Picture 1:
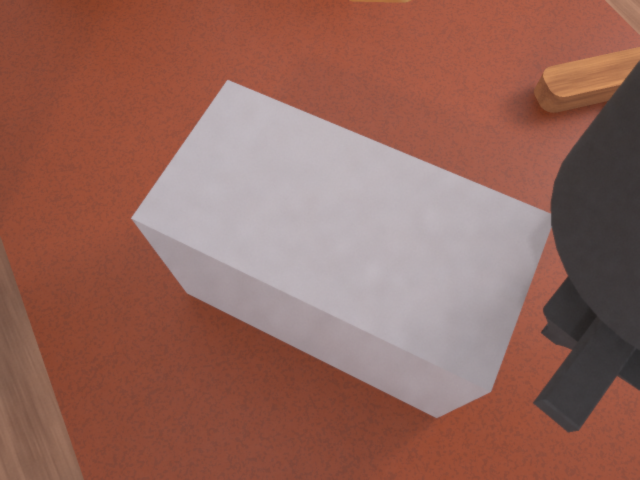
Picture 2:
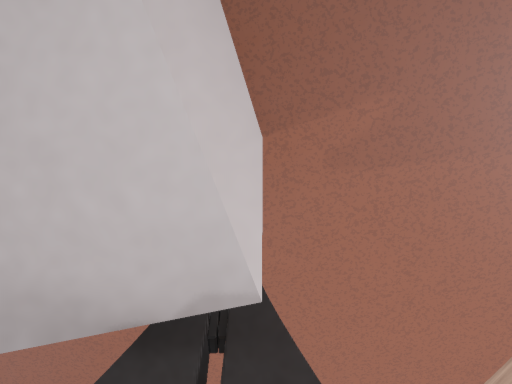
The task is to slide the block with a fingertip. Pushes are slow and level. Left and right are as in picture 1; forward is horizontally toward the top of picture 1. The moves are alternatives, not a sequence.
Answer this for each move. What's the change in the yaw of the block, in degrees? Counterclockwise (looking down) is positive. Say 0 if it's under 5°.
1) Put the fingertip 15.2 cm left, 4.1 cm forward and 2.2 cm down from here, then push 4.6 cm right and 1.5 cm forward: -22
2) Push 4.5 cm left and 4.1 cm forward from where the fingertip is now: 14
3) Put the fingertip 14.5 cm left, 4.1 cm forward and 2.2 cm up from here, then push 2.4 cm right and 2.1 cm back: 7
